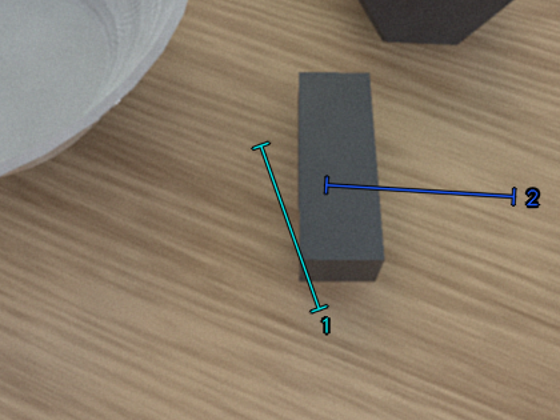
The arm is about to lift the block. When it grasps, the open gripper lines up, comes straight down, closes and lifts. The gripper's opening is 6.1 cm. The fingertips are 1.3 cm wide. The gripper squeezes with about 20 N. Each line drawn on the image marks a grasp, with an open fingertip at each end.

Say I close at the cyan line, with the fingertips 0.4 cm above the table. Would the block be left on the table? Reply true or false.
true
